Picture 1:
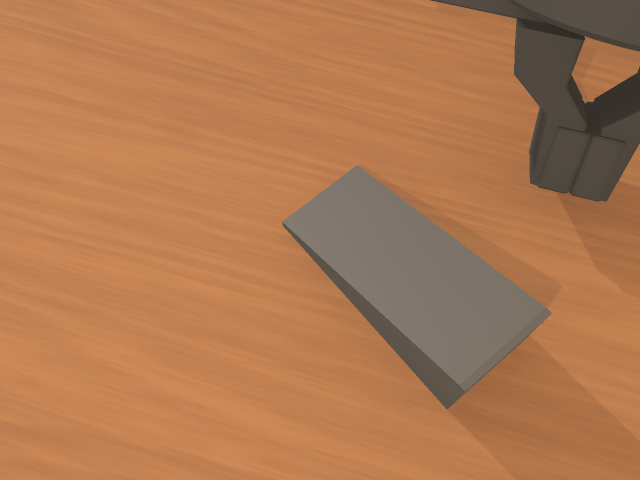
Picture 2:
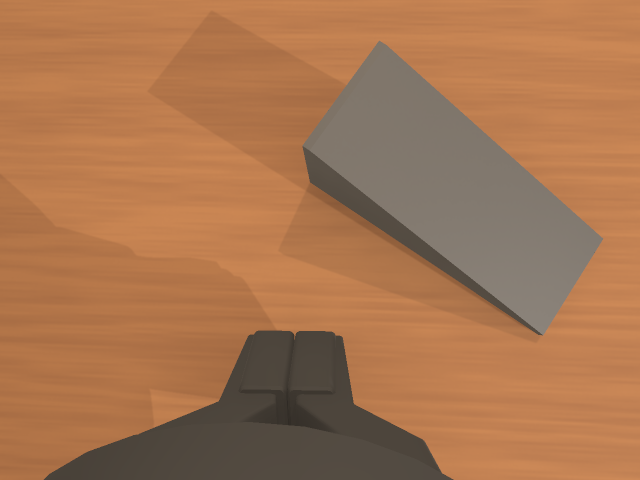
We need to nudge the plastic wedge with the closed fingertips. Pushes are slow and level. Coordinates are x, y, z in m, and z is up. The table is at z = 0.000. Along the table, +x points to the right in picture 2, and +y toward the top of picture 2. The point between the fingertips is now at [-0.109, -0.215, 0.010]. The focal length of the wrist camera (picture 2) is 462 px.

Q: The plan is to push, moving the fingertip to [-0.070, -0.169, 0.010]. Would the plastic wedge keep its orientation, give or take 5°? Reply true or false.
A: false
